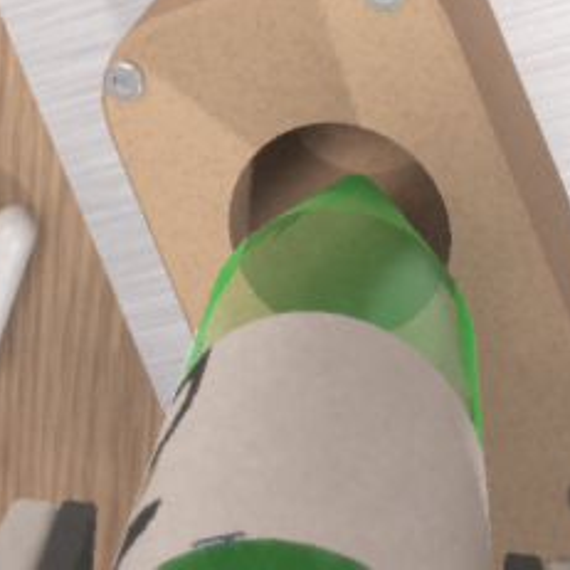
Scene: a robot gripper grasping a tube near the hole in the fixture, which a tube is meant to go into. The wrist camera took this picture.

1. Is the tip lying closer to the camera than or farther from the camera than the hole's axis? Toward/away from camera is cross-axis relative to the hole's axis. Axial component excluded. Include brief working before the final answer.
Tip at (357, 200), hole at (338, 231)
Gap along the axis ≈ 0.3 mm
Pushed straight in, it lands at (357, 198)
Its miss has a component of 36.5 px closer to the camera
Scale that way ≈ 7.97 px/mm
Offset = 36.5 / 7.97 = 4.6 mm
=> closer

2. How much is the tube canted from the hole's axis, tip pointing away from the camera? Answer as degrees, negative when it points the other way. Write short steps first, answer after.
If it were straight, the tube would be seen about 34° from end-on
It's seen about 31° from end-on
Its back end leans 34 - 31 = 3° closer to the camera, so its tip points farther from the camera
=> 3

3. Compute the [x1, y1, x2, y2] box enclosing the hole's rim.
[228, 122, 451, 338]

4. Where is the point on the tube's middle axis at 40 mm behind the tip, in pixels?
(314, 518)

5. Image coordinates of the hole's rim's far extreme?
(319, 335)

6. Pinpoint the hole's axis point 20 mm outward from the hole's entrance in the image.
(312, 369)

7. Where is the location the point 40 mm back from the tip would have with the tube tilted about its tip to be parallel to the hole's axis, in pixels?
(300, 545)
